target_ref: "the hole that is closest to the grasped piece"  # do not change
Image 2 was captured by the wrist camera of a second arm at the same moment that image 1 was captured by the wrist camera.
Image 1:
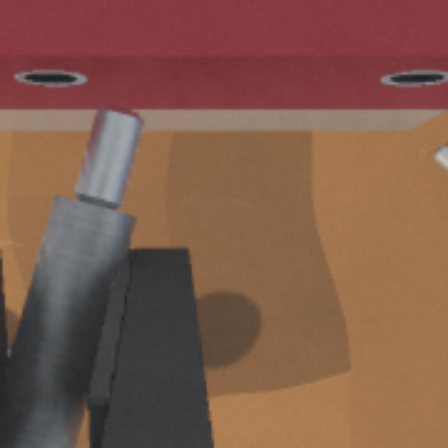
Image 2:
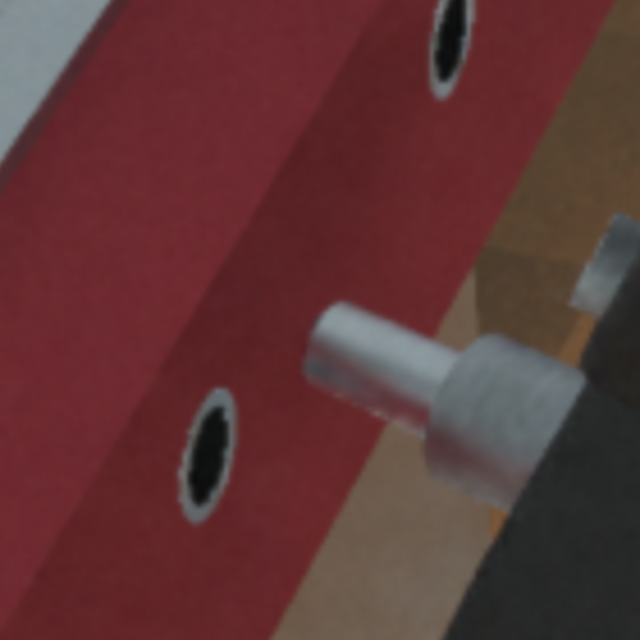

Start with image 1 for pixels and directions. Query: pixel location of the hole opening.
(51, 78)
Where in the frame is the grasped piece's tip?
(123, 109)
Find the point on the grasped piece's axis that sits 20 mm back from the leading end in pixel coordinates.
(74, 286)
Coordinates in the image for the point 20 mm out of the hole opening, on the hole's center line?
(47, 253)
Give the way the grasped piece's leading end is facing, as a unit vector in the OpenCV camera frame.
[0.25, -0.96, 0.10]
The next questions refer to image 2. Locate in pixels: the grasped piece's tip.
(320, 339)
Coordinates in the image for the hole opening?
(208, 455)
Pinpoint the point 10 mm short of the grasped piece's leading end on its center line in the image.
(455, 401)
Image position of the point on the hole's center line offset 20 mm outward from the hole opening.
(521, 527)
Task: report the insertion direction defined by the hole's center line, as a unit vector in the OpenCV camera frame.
[-0.94, -0.24, 0.25]
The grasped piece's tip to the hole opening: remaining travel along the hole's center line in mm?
4.2 mm
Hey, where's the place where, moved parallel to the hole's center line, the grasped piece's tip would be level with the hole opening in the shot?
(257, 325)
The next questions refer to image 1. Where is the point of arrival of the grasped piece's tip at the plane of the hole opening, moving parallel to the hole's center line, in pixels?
(123, 72)
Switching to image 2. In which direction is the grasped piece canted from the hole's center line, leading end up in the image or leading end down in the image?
Up
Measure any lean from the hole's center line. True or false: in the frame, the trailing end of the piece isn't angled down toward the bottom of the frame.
False
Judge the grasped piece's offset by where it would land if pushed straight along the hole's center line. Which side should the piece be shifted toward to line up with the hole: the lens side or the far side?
the lens side
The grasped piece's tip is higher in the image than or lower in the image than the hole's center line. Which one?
Higher
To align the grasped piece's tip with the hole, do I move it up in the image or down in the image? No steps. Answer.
Down
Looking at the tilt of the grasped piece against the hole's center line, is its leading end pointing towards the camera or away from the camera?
Away
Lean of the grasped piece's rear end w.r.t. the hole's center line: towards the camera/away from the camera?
Towards
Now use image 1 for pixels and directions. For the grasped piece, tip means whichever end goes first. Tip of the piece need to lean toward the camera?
No
